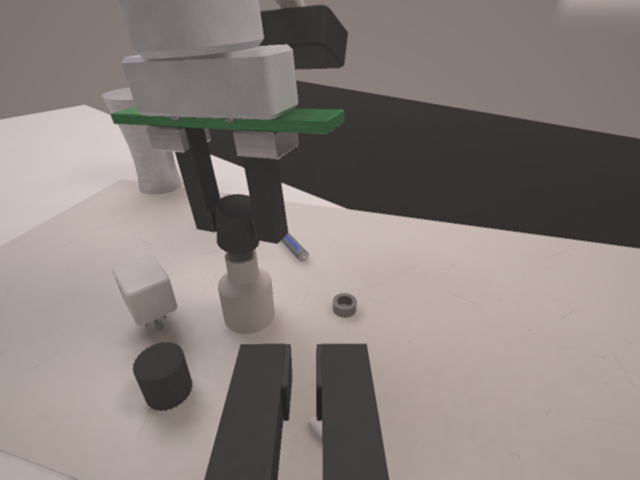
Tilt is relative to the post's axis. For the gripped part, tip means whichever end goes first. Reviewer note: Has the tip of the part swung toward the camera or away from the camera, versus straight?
The tip has swung 7° away from the camera.
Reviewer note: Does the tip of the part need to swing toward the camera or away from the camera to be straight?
The tip needs to swing 7° toward the camera.
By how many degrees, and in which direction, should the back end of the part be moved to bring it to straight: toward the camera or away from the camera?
7°, away from the camera
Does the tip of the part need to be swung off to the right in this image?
Yes.
